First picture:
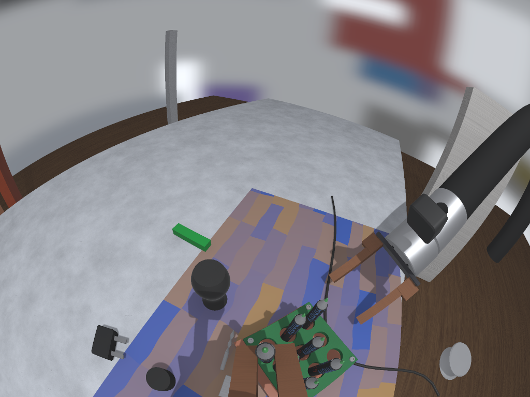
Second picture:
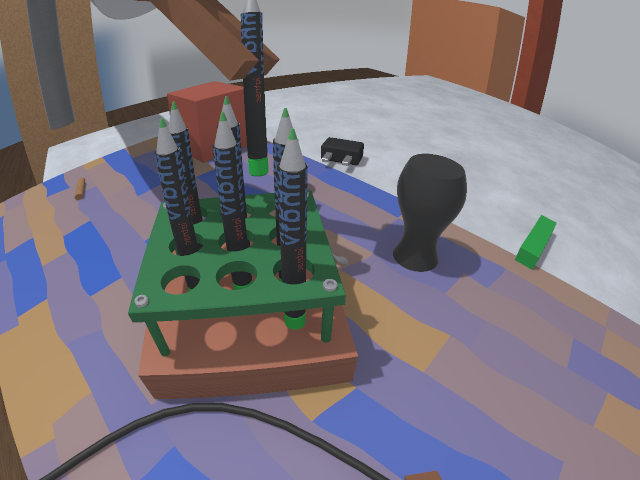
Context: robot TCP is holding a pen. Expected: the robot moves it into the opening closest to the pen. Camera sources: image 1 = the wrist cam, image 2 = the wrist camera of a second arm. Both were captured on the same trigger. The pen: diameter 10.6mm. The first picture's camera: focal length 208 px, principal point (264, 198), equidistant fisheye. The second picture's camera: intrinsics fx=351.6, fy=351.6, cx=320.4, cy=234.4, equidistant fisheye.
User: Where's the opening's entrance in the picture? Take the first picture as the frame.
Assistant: (267, 345)

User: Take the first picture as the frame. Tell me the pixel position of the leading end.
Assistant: (266, 358)

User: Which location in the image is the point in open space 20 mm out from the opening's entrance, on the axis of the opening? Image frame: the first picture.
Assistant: (270, 342)

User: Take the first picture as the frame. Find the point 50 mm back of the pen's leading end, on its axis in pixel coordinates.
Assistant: (266, 355)

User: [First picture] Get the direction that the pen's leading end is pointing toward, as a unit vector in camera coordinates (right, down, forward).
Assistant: [0.02, 0.73, 0.69]

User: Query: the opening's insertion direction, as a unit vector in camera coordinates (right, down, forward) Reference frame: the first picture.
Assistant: [-0.11, 0.78, 0.62]

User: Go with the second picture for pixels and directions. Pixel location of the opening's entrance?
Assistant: (282, 207)

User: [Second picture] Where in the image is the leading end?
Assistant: (258, 174)

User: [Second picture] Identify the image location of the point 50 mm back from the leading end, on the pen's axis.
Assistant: (253, 81)

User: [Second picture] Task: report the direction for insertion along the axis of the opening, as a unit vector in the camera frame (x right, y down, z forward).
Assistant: [-0.04, 0.80, 0.60]

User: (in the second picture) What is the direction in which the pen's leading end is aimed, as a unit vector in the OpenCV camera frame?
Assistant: [0.00, 0.88, 0.48]

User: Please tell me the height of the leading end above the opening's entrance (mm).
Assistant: 16.1 mm

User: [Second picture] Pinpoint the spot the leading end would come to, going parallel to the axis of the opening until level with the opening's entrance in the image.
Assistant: (260, 199)

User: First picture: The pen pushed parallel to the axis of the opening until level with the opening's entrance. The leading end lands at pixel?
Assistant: (264, 360)

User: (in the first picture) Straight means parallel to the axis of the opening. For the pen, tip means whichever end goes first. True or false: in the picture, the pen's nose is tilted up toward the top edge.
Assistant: True

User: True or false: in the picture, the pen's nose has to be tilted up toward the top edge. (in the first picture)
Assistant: False

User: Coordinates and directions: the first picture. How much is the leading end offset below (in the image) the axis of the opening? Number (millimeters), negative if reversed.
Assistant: +15.4

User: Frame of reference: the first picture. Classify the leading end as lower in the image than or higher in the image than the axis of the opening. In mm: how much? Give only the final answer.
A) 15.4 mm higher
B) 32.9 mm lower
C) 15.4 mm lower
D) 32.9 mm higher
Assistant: C

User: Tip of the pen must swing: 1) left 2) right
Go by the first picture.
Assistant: 1

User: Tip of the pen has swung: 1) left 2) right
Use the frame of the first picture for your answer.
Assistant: 2

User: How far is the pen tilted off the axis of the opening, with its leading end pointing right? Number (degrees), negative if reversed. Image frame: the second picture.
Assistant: +1

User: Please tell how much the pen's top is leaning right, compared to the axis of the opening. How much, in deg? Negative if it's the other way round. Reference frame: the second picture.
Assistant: -1
